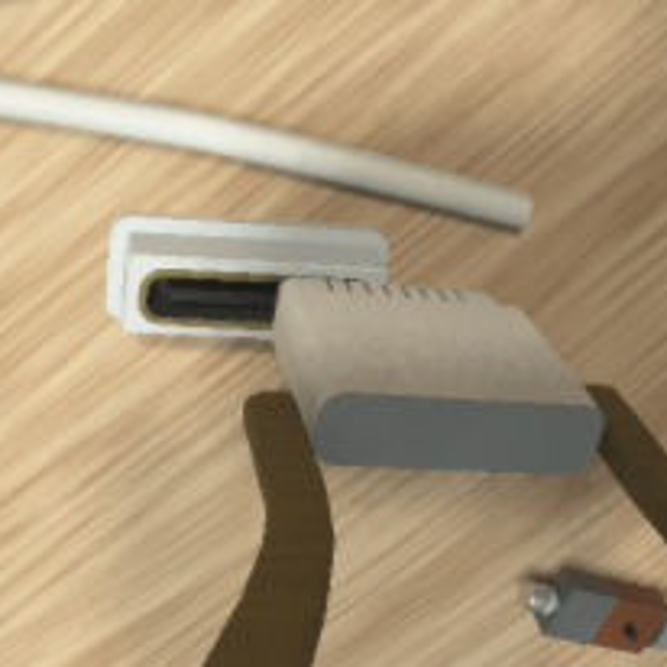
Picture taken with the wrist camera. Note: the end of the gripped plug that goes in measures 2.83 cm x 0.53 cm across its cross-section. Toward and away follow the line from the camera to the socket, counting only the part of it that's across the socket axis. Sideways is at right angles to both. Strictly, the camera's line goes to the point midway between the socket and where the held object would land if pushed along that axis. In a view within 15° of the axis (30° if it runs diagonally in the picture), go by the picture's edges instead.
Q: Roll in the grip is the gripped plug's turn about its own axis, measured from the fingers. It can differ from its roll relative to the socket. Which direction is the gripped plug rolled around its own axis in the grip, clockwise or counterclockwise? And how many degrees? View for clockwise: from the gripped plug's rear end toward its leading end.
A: clockwise, 4 deg
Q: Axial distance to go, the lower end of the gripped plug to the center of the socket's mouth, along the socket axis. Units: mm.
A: 5 mm
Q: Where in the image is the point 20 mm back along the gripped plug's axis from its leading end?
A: (431, 378)
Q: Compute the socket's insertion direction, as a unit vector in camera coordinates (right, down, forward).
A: [0.00, -0.41, 0.91]
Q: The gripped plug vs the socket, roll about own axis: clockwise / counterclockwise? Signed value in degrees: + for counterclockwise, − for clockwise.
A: -1
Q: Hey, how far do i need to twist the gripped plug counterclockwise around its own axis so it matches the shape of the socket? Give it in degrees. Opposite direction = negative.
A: 1
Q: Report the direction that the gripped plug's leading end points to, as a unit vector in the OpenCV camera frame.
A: [0.01, -0.39, 0.92]
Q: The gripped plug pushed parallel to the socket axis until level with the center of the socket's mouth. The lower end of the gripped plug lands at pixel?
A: (376, 285)
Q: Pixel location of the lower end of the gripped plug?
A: (387, 303)
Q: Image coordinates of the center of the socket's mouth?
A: (258, 301)
